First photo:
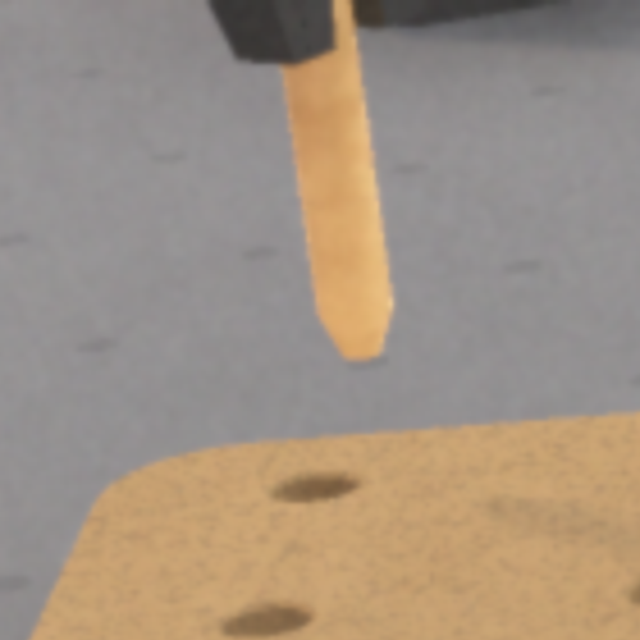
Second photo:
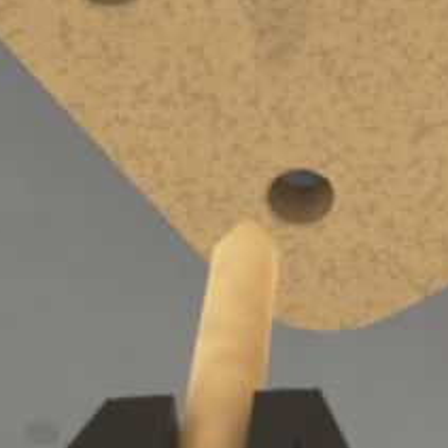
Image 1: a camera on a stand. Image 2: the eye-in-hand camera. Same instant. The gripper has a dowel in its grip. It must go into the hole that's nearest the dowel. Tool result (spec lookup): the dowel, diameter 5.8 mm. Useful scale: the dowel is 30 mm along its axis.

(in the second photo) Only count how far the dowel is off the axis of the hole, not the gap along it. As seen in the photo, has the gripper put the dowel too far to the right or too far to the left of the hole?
It has put it too far to the left.
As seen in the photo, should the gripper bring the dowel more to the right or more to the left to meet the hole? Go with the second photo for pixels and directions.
It should bring it more to the right.
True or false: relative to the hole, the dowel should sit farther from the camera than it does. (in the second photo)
True
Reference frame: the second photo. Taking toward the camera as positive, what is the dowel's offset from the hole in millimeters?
2.7 mm
